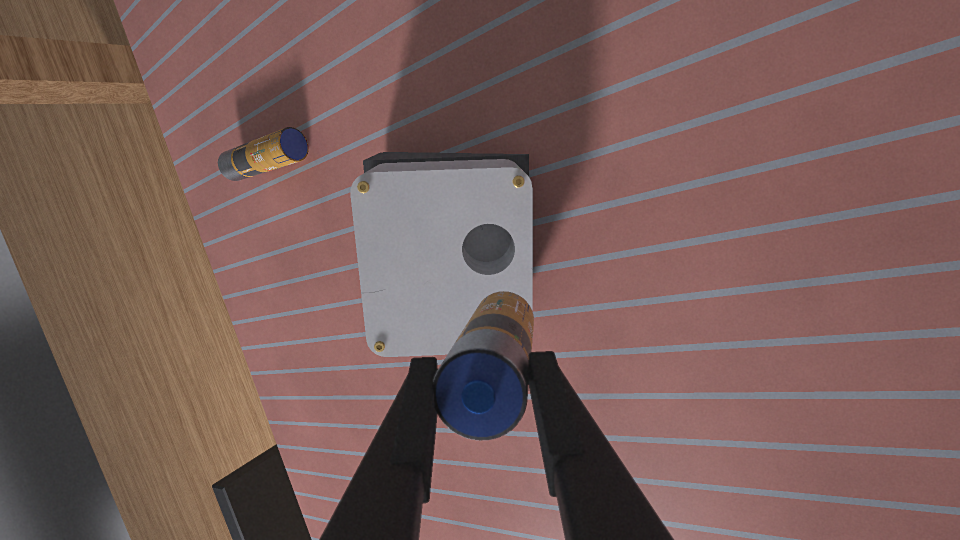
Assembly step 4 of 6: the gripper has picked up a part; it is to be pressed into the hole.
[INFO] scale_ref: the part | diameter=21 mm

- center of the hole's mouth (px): (488, 249)
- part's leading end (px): (504, 320)
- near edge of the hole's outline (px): (483, 224)
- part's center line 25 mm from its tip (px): (497, 339)
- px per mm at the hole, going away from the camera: 2.4
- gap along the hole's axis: 34.2 mm
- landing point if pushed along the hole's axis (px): (498, 288)
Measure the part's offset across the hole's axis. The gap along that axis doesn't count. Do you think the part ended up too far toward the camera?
No
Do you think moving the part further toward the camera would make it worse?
No
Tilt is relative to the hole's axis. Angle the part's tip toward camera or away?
toward
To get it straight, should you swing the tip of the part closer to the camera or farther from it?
closer
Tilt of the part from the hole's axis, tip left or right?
right
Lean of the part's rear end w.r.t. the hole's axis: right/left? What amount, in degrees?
7.0° left
